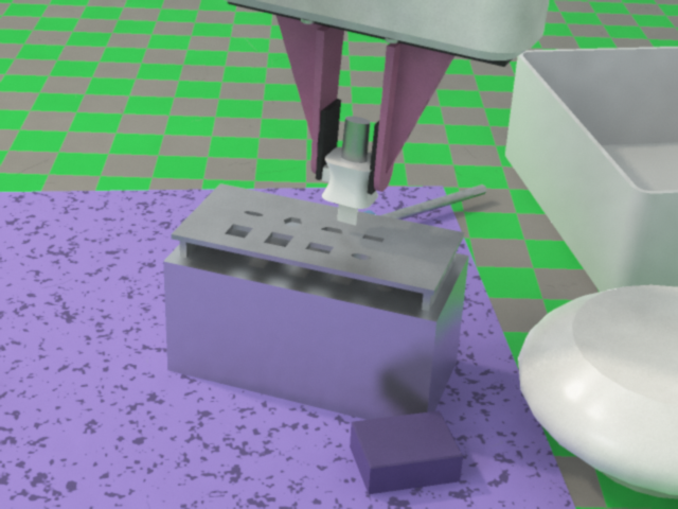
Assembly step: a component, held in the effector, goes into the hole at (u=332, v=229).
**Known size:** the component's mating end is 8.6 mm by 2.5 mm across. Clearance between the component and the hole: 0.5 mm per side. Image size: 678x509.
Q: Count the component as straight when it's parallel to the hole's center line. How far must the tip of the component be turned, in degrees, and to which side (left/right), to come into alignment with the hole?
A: 2 degrees, right
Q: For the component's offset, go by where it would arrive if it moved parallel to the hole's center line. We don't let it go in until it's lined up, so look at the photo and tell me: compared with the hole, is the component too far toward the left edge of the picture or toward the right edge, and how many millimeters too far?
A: Toward the right edge, 6.1 mm
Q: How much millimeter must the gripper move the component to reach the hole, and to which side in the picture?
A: 6.1 mm to the left
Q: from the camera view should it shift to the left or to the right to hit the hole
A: to the left
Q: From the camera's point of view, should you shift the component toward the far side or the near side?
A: The far side
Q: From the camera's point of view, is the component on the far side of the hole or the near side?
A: The near side
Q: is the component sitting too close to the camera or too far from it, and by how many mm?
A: too close to the camera, 1.5 mm
